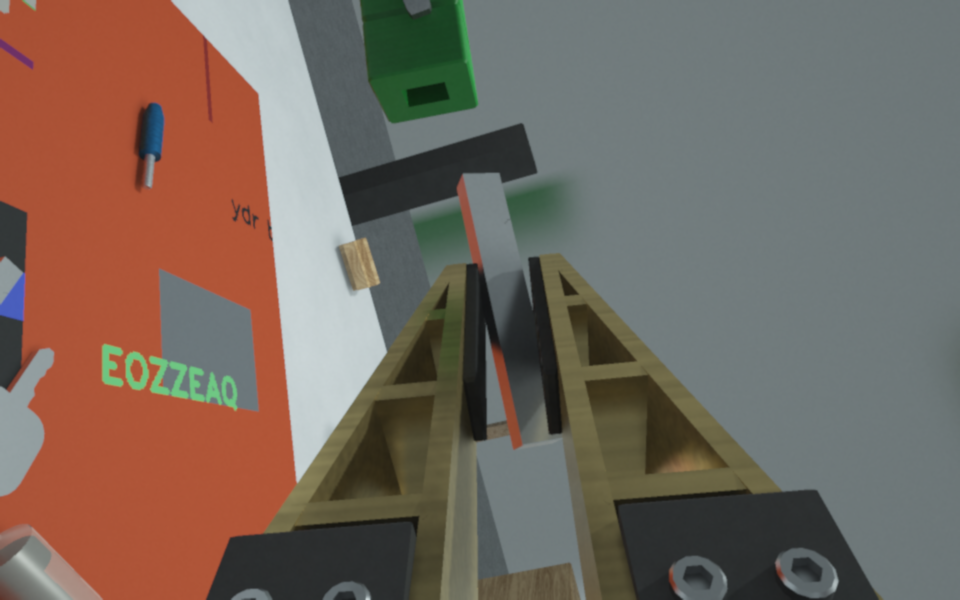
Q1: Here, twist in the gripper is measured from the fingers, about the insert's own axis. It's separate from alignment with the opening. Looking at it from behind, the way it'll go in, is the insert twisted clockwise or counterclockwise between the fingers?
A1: clockwise

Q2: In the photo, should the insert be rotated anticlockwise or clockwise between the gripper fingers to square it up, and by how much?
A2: It should be rotated 21° anticlockwise between the fingers.

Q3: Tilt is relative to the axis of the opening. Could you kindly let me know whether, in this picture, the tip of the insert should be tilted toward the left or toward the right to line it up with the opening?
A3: The tip should be tilted toward the right.

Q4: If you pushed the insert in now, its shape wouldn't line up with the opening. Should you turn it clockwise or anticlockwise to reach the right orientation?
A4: Turn it anticlockwise.

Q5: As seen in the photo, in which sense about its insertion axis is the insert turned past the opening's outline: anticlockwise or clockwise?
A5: clockwise

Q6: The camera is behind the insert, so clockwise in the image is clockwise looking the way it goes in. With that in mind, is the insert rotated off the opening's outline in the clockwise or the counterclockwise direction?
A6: It's rotated off in the clockwise direction.

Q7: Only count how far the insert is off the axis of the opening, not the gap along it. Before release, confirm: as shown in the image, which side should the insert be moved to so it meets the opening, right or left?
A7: Left

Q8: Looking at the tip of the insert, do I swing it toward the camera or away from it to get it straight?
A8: Toward

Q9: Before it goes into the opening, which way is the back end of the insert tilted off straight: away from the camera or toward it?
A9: The back end is tilted 5° toward the camera.

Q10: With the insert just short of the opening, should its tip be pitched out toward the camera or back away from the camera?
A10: Out toward the camera

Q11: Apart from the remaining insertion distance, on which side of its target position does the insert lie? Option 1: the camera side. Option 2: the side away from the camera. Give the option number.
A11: 2

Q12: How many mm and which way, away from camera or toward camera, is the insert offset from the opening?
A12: 4.9 mm away from the camera.
